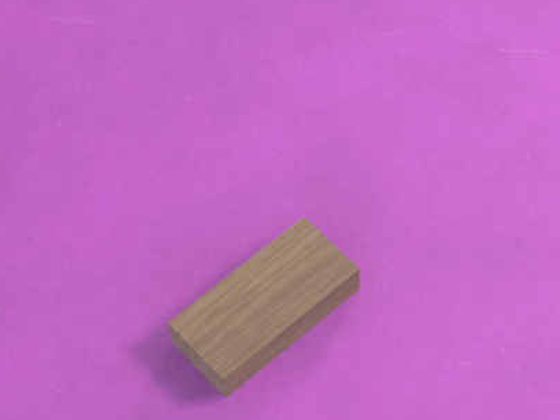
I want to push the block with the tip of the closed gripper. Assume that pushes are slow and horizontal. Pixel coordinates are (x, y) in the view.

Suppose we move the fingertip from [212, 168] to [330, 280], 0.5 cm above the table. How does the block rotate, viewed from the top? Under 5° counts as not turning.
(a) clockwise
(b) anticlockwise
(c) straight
a
